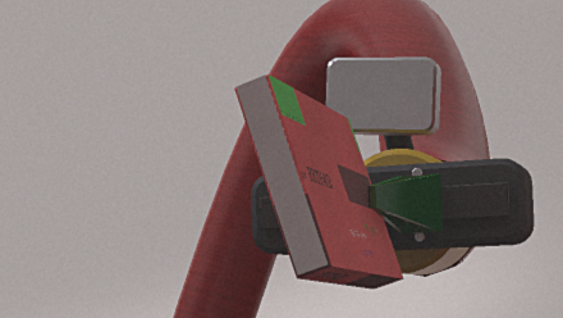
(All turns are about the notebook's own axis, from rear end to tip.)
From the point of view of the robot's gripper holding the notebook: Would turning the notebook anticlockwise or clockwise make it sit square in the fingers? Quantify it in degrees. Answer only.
Anticlockwise, 17 deg
